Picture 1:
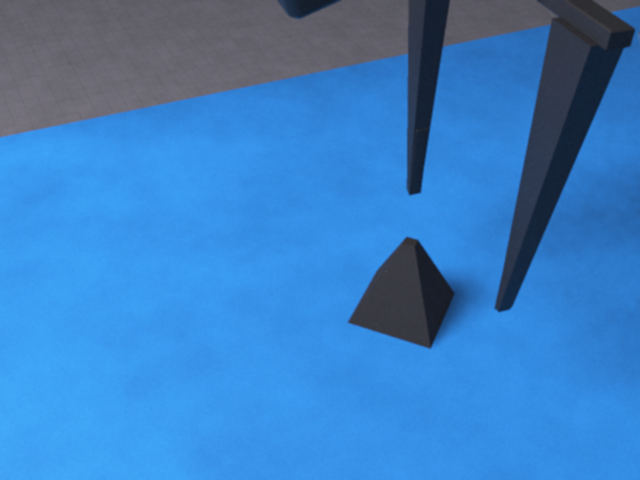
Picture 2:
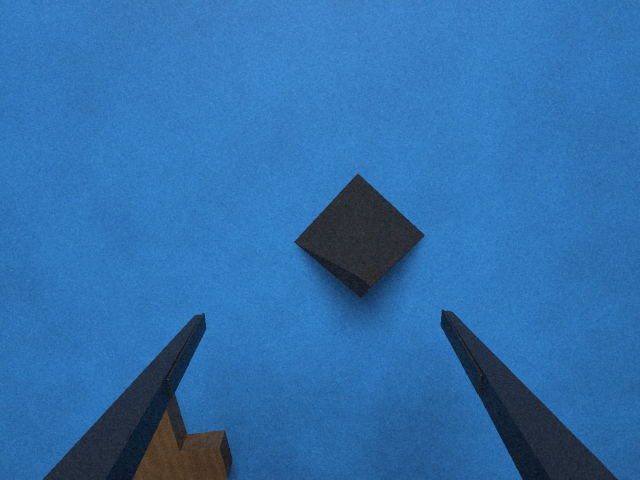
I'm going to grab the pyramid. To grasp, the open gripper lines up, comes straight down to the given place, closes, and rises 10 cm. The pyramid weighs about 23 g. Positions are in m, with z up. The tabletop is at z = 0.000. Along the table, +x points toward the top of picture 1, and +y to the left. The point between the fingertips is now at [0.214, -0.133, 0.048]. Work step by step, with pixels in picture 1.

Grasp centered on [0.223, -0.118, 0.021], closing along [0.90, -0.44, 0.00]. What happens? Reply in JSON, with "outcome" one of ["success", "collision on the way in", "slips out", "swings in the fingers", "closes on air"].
Open fingertips: [377, 331] and [440, 229]
Their height above the table: 0.021 m
Way in: clear.
The fingers overlap it by 0.020 m from their tips.
Width at the pads: 0.021 m
Once gripped, the pads press on it about 25° from head-on.
Weight: about 23 g
Center of mass: [404, 289], 0.003 m horizontally from the middle of where it's gripped
The pads can hold that.
Answer: {"outcome": "success"}
